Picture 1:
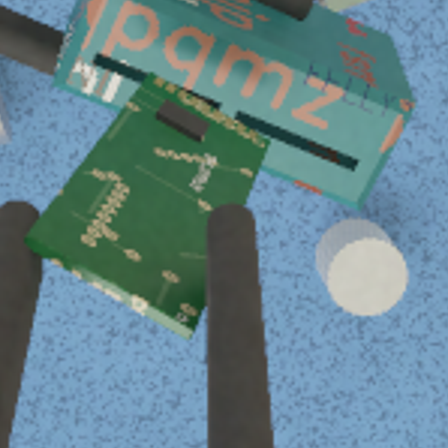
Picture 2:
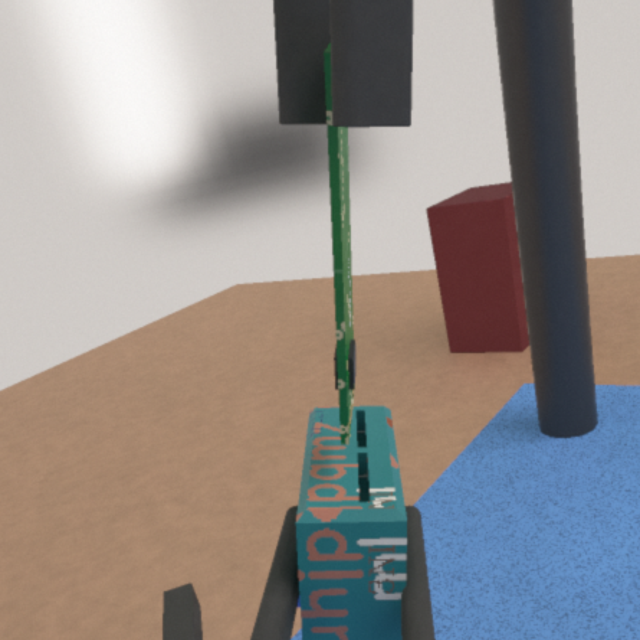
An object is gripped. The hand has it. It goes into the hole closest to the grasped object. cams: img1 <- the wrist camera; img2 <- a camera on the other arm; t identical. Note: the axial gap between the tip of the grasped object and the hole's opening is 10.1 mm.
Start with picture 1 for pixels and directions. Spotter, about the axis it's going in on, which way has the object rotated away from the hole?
Clockwise
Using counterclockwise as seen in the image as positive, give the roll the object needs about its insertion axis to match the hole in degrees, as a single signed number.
4
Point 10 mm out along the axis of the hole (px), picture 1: (155, 107)
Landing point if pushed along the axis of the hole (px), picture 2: (349, 459)
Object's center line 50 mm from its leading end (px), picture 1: (140, 229)
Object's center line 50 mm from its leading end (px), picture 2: (339, 161)
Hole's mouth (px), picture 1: (157, 83)
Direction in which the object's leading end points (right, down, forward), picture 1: [0.17, -0.27, 0.95]
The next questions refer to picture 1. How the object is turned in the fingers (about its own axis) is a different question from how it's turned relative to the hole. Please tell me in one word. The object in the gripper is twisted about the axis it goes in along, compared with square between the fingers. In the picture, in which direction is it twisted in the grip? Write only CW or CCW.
CW
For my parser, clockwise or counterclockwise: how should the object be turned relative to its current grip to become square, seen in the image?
counterclockwise
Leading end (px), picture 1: (208, 110)
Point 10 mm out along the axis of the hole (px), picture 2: (363, 430)
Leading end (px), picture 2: (348, 415)
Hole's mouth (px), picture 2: (363, 475)
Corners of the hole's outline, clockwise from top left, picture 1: (96, 51), (222, 103), (216, 115), (91, 63)
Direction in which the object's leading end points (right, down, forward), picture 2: [0.00, 0.81, 0.59]
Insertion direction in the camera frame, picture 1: [0.00, -0.36, 0.93]
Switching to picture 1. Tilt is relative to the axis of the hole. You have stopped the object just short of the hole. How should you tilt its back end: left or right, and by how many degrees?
Right, 10°
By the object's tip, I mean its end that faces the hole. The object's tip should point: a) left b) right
a
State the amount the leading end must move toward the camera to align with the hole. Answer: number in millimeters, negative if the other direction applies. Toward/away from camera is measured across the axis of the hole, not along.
0
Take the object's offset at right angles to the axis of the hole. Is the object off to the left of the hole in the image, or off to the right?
It's off to the right.
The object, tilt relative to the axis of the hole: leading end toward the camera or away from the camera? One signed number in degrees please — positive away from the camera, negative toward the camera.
5
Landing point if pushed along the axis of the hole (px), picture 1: (208, 85)
